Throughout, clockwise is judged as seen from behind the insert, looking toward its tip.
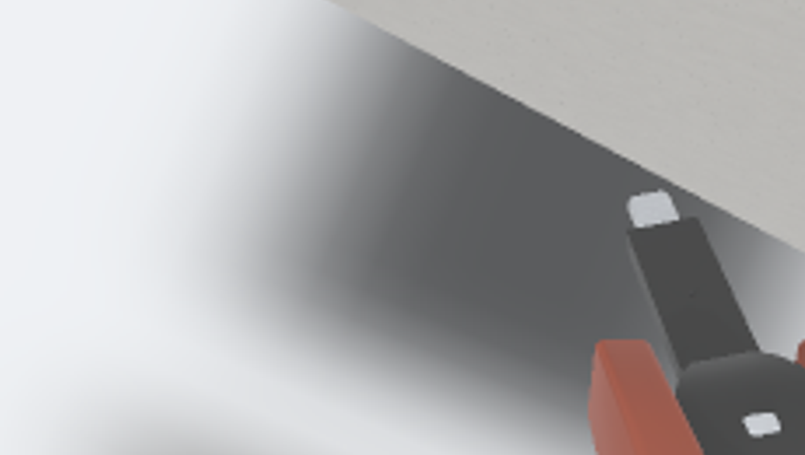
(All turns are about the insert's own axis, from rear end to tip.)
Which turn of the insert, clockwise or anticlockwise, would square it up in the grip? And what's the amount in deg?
clockwise, 13°
